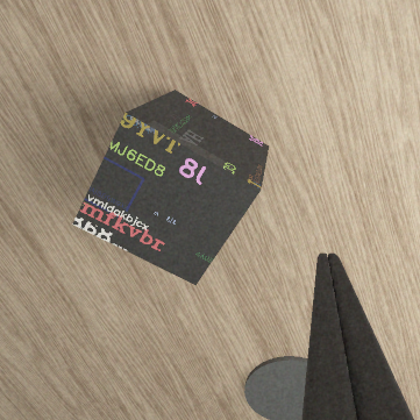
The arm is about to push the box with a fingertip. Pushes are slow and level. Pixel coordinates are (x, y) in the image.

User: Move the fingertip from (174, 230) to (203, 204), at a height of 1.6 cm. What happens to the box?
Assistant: It slides, and turns counterclockwise by about 20° (seen from above).
